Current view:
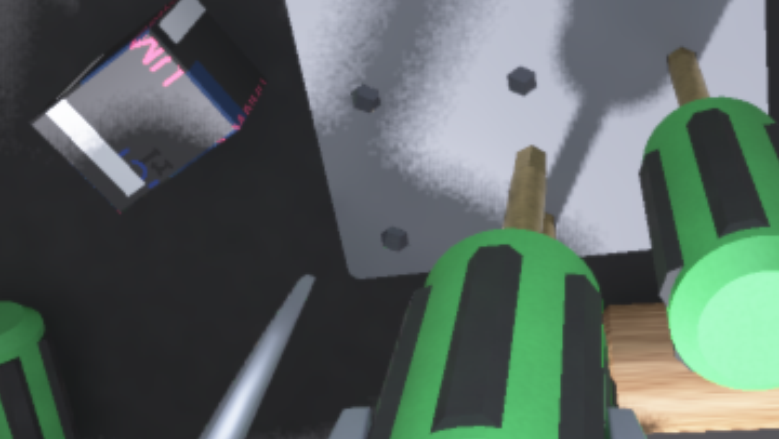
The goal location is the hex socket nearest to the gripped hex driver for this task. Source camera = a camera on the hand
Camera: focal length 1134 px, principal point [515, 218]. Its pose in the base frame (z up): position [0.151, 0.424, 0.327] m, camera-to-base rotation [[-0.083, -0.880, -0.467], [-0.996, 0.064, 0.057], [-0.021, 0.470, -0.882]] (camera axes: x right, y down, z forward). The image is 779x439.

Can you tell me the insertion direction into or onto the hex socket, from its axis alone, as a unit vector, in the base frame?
[0.00, 0.00, -1.00]
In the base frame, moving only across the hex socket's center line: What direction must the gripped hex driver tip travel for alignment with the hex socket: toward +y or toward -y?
+y
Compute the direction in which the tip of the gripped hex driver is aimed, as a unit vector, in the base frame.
[-0.07, -0.03, -1.00]
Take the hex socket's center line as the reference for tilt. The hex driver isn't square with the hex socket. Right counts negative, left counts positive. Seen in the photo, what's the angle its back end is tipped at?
2°
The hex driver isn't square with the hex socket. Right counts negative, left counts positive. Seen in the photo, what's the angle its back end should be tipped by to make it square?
-2°
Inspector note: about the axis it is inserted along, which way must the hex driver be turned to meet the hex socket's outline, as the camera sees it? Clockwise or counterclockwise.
counterclockwise
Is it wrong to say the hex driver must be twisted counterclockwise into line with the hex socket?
No
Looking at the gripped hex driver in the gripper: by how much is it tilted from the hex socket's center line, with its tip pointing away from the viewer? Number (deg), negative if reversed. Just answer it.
4
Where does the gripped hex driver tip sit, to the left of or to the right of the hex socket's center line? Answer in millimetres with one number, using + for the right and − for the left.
2.1
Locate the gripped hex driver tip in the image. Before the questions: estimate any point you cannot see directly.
[531, 160]
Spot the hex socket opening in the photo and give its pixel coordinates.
[522, 81]
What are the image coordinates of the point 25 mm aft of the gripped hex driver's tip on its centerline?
[523, 222]
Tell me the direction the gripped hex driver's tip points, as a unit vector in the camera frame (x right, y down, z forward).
[0.06, -0.40, 0.91]
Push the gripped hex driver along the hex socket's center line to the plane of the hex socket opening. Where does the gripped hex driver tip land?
[533, 82]
